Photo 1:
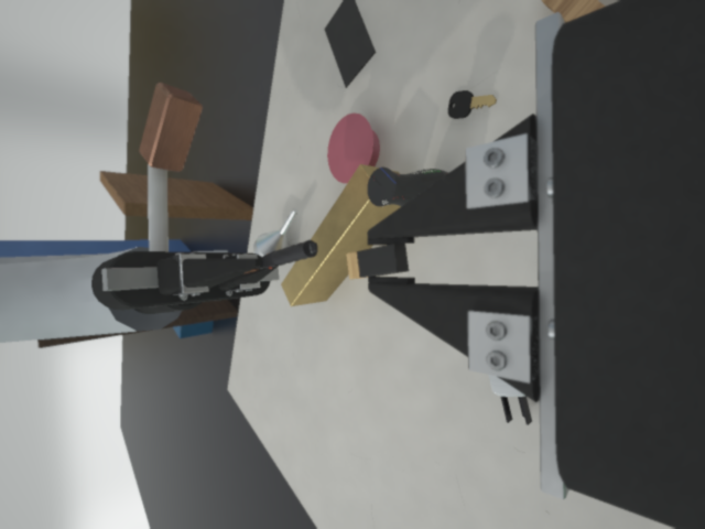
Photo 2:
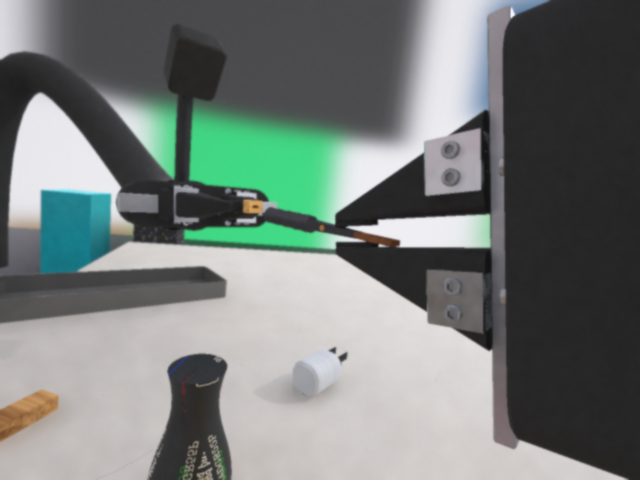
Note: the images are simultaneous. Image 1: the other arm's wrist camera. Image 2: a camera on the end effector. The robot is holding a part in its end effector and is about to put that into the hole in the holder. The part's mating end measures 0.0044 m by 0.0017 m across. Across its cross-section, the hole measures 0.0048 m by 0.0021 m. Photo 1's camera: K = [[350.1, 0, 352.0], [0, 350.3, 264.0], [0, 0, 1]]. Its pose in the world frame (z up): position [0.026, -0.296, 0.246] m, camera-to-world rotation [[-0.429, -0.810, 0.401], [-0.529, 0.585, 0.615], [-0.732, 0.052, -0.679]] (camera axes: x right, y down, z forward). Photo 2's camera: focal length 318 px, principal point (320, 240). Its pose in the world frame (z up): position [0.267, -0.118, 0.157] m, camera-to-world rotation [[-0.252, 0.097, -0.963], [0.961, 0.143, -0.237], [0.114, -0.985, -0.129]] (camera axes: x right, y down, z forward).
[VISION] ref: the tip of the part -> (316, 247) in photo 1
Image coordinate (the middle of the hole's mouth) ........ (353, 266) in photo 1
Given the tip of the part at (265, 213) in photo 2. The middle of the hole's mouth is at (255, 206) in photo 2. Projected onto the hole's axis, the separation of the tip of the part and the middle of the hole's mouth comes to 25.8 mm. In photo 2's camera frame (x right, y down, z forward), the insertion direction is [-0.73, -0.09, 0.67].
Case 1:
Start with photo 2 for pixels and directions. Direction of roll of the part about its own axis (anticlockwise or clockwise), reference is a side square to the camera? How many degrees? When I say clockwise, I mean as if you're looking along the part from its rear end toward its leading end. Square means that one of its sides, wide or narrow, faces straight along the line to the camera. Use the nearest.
Hard to tell from this view: somewhere between 3.0° clockwise and 38.0° anticlockwise. I'd look again from closer, or from another side.
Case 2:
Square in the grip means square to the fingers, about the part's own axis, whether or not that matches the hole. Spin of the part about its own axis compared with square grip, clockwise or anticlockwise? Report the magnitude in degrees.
Can't tell exactly from this view: probably between 10.0° clockwise and 23.0° anticlockwise. A closer look or another angle would help.
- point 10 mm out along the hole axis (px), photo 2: (265, 207)
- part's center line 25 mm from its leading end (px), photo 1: (288, 255)
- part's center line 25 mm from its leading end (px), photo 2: (296, 220)
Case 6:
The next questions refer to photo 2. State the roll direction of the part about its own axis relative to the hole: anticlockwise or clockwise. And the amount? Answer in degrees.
Can't tell exactly from this view: somewhere between 19.0° clockwise and 14.0° anticlockwise. I'd look again from closer, or from another side.
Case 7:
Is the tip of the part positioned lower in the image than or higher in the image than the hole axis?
lower
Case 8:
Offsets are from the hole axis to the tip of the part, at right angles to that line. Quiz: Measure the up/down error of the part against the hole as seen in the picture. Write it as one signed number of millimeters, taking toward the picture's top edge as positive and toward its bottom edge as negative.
-3.9 mm
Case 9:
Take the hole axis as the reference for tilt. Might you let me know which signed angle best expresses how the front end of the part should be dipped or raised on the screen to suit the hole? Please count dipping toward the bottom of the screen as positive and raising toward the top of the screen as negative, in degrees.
+6.2°
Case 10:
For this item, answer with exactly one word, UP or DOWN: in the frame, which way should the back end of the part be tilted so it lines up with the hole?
UP
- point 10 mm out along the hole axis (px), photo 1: (336, 269)
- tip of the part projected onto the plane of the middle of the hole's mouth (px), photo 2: (238, 212)
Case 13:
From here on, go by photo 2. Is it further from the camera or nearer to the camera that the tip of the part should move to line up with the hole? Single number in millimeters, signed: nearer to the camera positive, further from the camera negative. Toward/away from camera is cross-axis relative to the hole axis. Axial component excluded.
-12.5
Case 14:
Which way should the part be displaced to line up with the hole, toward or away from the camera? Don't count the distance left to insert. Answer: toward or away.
away
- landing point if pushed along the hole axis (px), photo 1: (356, 236)
